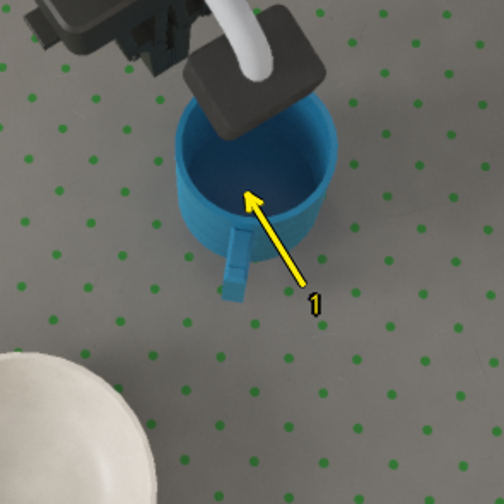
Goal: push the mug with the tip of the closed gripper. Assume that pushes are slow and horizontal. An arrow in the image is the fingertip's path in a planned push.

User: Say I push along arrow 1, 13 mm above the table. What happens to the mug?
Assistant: It slides along with almost no turn.
